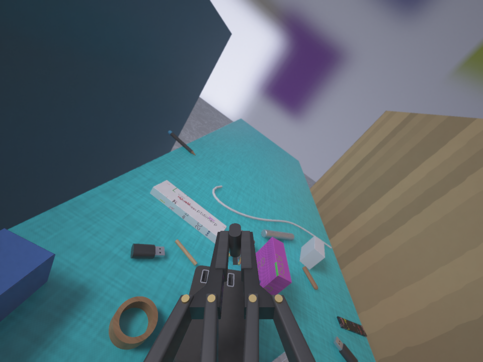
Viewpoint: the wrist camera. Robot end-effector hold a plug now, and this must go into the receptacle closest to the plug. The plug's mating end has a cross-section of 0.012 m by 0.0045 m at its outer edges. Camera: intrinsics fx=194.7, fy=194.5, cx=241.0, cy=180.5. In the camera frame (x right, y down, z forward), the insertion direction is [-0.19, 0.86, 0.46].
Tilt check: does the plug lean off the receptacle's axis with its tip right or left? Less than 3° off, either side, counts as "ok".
right
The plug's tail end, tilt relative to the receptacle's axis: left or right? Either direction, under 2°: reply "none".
left
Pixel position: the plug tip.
(235, 259)
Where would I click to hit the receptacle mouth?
(230, 279)
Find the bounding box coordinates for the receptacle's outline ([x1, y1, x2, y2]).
[227, 273, 233, 285]
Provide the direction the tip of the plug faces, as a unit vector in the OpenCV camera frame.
[0.00, 0.89, 0.45]
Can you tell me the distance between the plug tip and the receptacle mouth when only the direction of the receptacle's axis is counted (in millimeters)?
30.5 mm
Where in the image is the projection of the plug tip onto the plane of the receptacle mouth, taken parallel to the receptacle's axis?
(230, 280)
